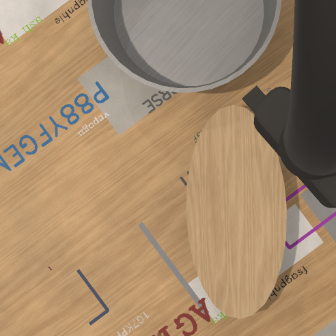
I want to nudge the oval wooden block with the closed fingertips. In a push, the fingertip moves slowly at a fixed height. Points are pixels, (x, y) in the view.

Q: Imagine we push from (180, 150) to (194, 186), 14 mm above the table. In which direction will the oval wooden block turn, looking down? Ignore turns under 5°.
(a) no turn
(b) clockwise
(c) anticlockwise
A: a
